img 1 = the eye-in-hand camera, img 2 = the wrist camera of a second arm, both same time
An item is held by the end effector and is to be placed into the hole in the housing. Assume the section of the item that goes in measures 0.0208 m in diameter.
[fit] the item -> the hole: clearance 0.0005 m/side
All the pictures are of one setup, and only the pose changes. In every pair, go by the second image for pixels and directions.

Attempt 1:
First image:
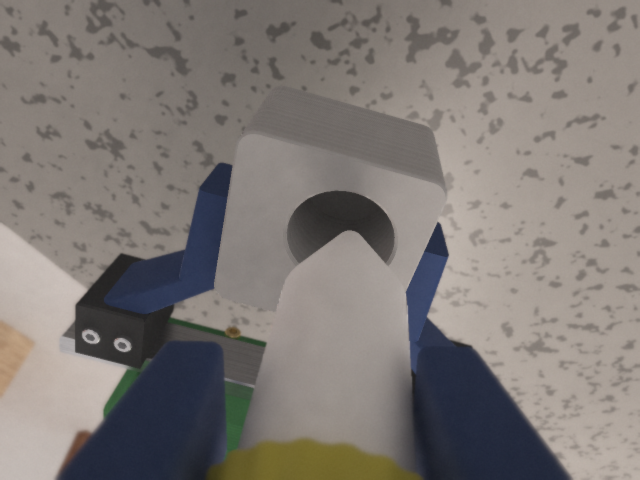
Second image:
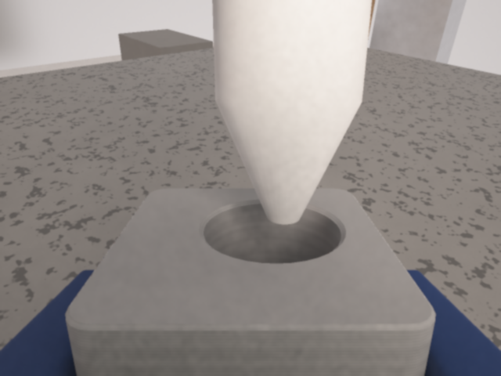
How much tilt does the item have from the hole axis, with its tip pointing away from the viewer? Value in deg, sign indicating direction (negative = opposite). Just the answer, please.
0
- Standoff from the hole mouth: 1.0 mm

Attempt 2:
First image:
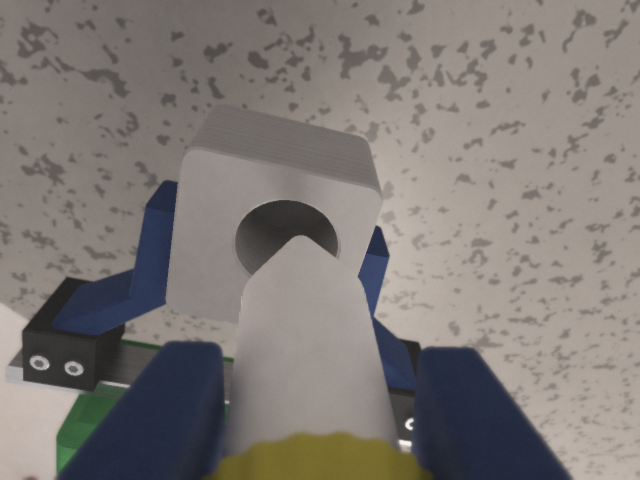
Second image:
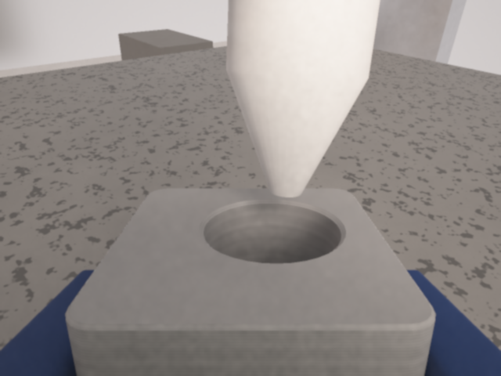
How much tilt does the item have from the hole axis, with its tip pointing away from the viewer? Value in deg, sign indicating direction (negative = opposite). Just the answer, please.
-1
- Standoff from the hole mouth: 4.4 mm
